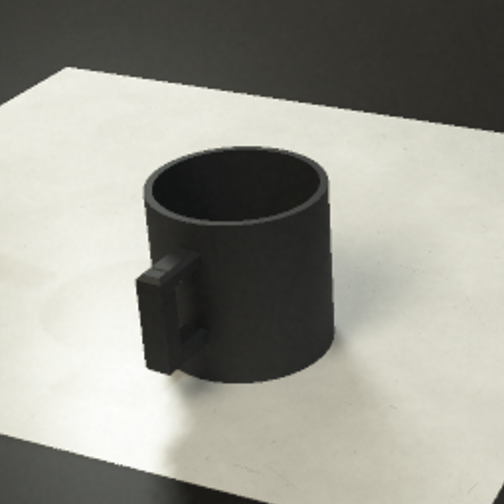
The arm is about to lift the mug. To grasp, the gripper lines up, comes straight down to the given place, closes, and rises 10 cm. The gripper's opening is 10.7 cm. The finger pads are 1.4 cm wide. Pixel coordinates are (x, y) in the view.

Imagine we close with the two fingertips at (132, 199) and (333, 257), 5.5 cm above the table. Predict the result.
It's held firmly, and lifts cleanly.
